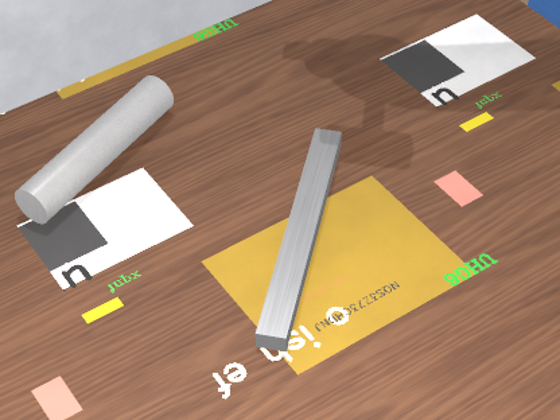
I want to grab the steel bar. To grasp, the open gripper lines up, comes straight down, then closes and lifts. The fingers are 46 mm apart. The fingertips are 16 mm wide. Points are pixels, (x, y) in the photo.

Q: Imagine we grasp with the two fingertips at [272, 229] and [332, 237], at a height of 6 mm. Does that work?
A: Yes.
